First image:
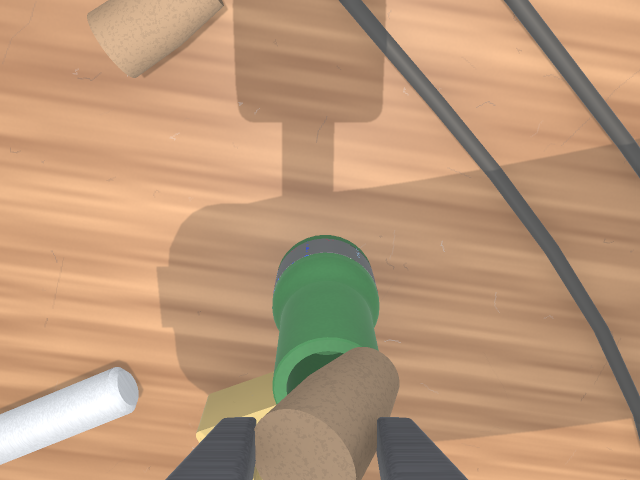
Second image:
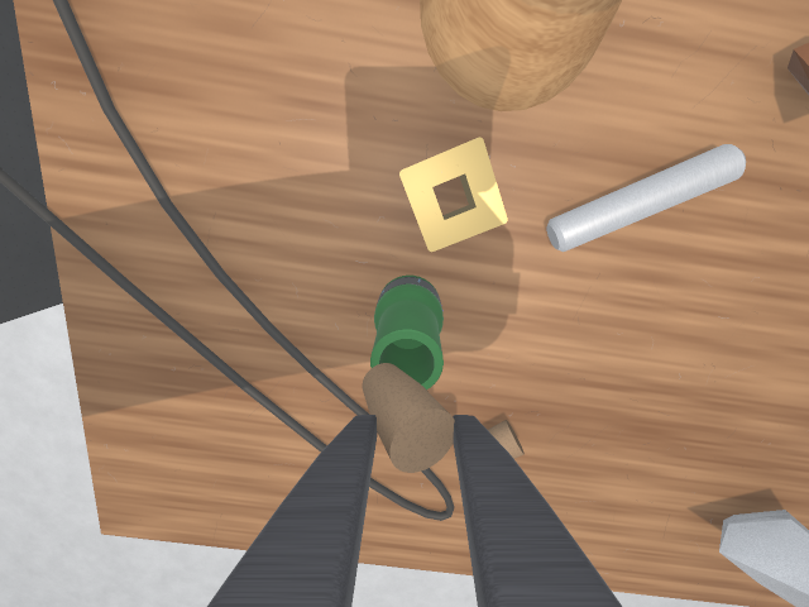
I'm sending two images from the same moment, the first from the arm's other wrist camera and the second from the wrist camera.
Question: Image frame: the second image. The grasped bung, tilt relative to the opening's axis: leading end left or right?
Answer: Left

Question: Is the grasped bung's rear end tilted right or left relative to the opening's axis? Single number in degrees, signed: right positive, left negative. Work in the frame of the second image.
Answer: +25.9

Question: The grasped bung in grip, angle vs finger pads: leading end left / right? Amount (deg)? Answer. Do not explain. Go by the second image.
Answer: Left, 25.8 deg

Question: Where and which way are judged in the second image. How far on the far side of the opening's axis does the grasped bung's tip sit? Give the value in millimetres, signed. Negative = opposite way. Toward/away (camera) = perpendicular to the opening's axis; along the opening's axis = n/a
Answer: +5.7

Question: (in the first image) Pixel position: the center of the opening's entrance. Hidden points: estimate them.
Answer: (328, 388)

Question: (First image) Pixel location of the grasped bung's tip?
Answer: (368, 377)

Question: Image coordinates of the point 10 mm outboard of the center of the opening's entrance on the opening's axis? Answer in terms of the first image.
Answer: (329, 416)

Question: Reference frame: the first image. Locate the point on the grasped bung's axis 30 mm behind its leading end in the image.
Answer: (302, 461)

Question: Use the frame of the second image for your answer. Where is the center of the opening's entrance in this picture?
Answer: (406, 363)

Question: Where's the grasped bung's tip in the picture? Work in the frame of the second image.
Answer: (382, 381)

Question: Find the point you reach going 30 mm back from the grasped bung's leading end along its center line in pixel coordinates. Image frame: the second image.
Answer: (423, 440)

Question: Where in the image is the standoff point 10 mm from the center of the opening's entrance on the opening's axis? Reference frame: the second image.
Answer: (406, 379)

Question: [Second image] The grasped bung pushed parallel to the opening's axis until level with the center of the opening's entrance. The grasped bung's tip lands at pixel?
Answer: (382, 376)

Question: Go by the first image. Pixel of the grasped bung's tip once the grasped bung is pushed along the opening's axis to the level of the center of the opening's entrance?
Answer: (367, 369)
